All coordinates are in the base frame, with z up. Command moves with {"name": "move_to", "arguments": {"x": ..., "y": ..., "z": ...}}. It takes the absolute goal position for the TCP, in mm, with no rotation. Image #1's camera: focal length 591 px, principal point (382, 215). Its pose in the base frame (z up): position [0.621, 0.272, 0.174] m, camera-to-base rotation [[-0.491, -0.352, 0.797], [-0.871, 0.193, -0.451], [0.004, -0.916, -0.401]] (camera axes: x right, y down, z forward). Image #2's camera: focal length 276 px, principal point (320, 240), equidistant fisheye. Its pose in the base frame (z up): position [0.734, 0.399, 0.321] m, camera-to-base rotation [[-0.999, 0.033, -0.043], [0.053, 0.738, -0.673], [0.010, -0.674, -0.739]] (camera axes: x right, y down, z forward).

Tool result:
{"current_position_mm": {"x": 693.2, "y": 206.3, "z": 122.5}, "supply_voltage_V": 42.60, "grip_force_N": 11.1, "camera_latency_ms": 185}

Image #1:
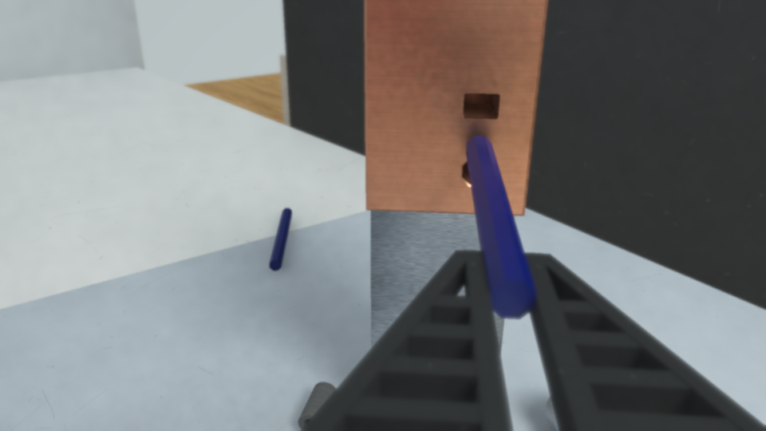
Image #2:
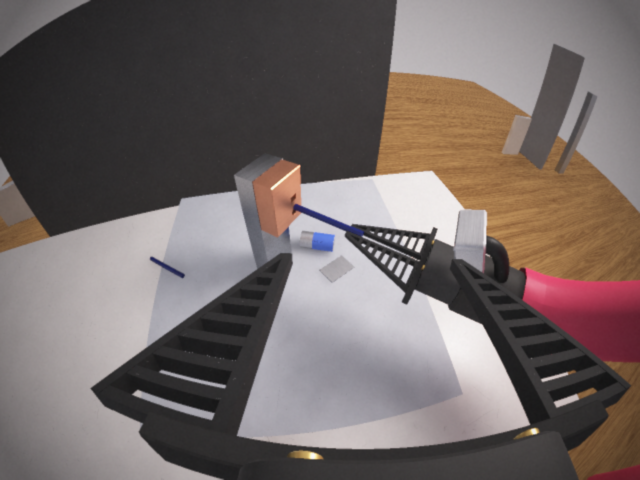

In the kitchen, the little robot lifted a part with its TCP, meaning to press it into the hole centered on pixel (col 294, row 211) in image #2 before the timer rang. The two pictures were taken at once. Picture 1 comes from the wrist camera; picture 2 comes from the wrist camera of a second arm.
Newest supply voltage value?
42.60 V
